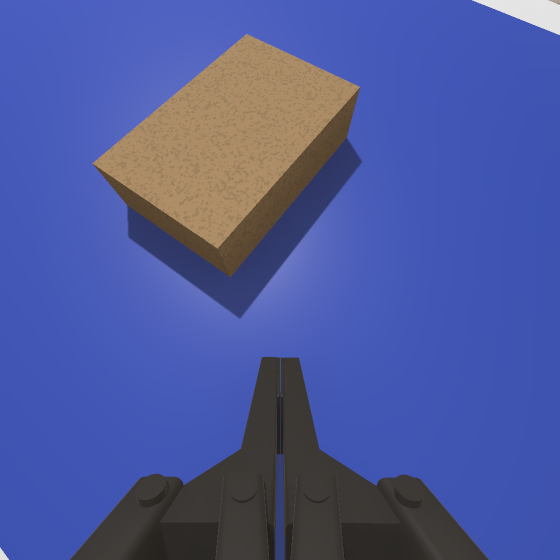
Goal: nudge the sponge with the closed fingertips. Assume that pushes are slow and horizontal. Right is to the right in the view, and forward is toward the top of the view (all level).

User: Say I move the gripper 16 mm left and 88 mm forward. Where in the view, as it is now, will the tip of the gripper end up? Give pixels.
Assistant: [243, 168]

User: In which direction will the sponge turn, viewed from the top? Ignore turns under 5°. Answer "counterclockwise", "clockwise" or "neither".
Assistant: clockwise
